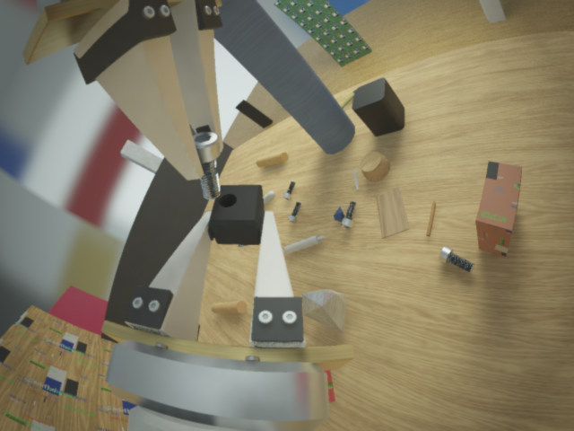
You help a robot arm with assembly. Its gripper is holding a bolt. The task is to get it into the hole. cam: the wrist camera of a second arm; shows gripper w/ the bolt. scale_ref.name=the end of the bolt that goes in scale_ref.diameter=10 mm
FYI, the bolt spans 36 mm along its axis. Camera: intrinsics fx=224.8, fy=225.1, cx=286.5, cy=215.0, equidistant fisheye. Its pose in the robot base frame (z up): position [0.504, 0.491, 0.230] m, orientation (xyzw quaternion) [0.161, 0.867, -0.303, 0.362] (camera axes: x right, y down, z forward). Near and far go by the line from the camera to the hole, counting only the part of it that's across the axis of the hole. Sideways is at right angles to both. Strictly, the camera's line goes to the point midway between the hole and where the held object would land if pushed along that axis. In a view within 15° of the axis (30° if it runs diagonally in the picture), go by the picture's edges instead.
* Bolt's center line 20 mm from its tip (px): (206, 165)
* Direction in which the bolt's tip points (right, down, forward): [-0.10, 0.67, 0.74]
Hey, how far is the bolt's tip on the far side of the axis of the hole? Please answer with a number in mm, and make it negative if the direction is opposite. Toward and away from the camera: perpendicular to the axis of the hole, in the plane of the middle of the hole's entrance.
6
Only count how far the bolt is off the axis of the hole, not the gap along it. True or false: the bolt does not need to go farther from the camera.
True
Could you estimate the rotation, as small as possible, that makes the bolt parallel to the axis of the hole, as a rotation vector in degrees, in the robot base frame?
[-1, 5, -1]
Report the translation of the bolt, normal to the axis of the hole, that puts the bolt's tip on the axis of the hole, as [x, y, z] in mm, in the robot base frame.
[-6.4, 2.8, -6.9]
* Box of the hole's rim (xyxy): [218, 193, 236, 207]
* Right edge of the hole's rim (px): (236, 197)
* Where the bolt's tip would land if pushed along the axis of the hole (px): (212, 197)
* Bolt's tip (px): (211, 194)
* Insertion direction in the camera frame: [-0.01, 0.64, 0.77]
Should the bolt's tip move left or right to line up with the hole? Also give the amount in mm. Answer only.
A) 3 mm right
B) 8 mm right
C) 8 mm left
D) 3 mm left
B
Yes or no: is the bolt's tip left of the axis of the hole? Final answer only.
Yes
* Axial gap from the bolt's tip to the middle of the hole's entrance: 3 mm
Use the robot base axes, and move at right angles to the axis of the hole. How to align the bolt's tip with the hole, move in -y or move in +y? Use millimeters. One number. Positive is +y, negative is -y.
3
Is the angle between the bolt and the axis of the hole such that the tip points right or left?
Left
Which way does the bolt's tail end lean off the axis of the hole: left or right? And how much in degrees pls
6° right
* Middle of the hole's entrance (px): (227, 200)
